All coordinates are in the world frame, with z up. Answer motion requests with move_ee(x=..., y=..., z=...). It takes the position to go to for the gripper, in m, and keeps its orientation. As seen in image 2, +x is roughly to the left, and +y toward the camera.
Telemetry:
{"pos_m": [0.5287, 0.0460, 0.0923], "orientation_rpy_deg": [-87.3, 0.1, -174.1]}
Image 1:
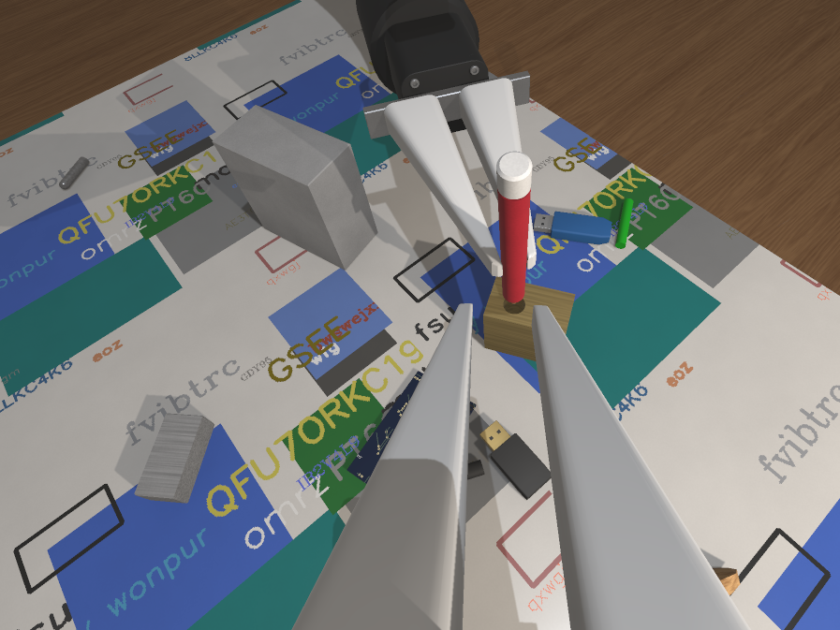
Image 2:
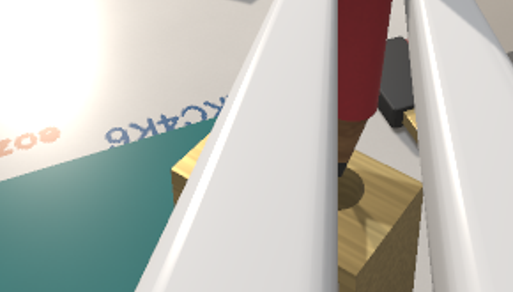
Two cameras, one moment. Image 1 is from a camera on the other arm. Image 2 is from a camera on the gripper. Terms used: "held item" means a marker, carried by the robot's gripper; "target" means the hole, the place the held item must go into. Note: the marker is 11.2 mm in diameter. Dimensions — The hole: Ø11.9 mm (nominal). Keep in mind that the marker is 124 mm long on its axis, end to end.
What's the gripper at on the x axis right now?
0.5287

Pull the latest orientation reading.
[-87.3, 0.1, -174.1]
